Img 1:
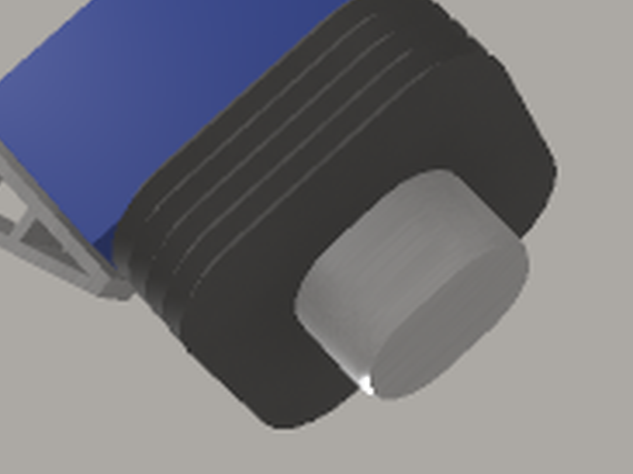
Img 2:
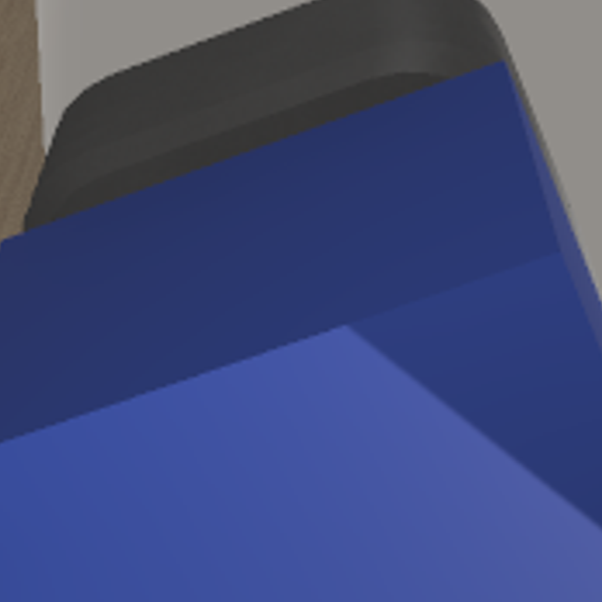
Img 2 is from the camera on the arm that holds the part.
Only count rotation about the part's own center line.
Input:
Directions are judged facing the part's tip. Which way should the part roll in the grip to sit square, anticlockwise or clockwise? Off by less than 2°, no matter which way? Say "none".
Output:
Anticlockwise
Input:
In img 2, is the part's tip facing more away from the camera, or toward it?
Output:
Away
